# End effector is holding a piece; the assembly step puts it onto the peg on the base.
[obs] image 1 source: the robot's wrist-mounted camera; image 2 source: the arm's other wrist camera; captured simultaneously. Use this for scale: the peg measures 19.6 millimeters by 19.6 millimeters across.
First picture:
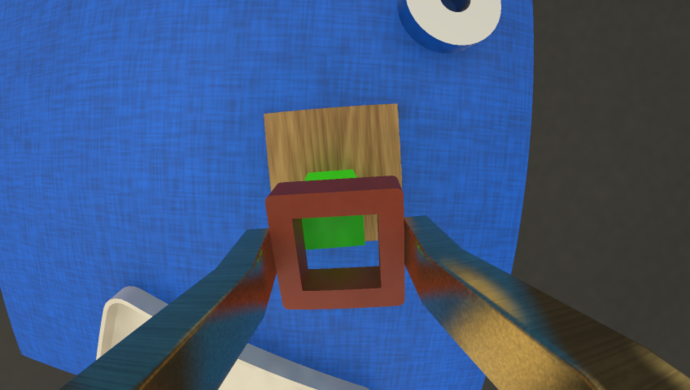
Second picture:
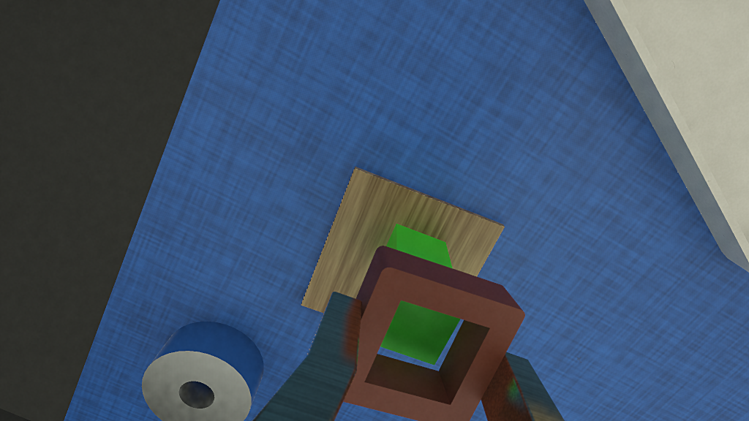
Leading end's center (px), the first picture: x=340, y=235
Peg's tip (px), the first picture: x=332, y=218
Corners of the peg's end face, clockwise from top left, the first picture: x=298, y=190, x=361, y=185, x=365, y=245, x=304, y=249
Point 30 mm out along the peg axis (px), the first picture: x=332, y=250
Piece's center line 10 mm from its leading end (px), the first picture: x=338, y=250
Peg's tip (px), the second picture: x=416, y=328
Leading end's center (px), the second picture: x=416, y=325
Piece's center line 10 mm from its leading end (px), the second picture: x=424, y=347
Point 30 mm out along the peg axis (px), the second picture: x=424, y=415
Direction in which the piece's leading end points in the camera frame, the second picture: [-0.10, -0.30, 0.95]
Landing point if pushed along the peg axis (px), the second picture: x=416, y=314
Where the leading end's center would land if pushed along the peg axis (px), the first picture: x=340, y=231
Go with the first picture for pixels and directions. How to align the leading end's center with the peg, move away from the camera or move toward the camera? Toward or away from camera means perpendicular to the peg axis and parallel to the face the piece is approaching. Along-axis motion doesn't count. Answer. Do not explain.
Toward
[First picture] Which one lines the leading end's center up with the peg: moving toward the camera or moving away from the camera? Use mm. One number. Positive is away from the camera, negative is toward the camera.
-4.2
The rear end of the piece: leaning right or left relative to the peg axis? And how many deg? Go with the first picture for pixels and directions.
Left, 4.7°
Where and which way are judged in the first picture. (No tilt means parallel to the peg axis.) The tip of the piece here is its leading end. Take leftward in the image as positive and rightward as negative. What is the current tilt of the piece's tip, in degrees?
-4.7°
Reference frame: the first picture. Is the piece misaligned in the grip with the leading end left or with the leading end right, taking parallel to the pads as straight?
Right
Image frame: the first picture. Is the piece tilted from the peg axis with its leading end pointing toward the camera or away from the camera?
Toward
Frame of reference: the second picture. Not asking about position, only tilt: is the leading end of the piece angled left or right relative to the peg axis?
Left
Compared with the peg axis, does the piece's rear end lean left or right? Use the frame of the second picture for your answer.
Right
